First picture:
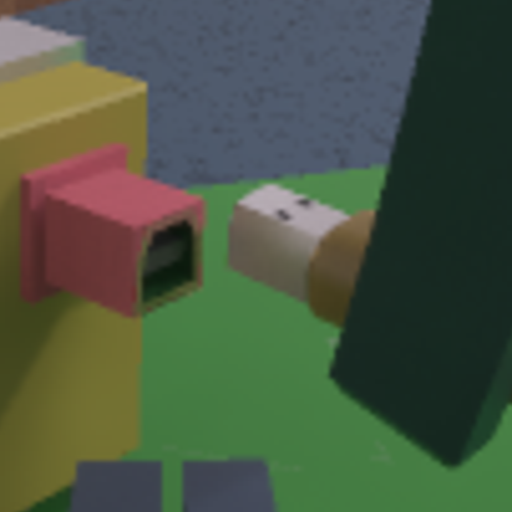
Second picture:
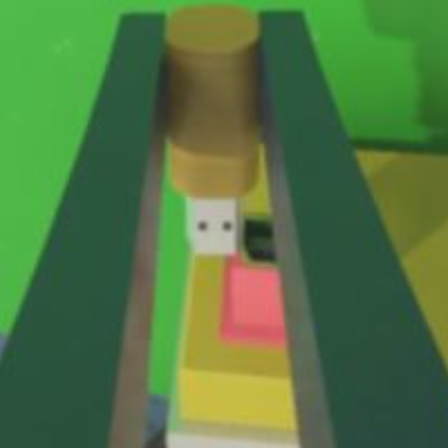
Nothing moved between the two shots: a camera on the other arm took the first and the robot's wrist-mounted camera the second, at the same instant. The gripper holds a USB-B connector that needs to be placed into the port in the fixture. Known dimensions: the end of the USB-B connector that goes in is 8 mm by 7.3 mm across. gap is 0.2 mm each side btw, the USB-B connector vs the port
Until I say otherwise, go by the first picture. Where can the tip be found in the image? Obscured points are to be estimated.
(250, 222)
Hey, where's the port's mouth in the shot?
(169, 258)
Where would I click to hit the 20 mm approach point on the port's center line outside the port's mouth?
(324, 319)
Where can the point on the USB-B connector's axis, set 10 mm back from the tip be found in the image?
(326, 255)
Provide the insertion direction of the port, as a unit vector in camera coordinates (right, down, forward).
[-0.73, -0.28, 0.63]
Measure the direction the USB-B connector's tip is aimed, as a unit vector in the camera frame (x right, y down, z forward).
[-0.72, -0.33, 0.61]
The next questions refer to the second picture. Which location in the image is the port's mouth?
(270, 241)
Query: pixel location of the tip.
(214, 234)
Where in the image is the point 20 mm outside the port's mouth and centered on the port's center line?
(272, 144)
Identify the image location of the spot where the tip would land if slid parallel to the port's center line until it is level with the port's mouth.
(215, 253)
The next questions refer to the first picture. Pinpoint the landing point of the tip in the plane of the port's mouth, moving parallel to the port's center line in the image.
(220, 211)
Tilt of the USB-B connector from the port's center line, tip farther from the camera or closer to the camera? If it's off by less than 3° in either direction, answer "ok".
ok
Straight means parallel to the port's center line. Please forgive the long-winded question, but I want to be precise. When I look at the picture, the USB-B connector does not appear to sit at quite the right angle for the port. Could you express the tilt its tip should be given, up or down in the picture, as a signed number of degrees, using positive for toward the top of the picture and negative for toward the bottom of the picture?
-3°
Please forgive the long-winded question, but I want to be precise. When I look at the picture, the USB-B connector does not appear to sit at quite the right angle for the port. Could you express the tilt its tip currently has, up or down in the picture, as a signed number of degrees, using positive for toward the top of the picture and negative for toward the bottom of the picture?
+3°
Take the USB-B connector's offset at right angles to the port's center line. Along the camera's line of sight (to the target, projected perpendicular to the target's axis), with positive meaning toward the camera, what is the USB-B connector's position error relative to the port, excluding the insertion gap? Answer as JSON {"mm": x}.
{"mm": -6}
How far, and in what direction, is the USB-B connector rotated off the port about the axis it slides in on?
5 degrees counterclockwise
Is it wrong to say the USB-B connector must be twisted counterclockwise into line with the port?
Yes
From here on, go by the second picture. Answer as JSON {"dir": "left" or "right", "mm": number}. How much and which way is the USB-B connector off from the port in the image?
{"dir": "left", "mm": 8}
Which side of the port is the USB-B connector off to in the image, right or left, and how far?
Left, 8 mm
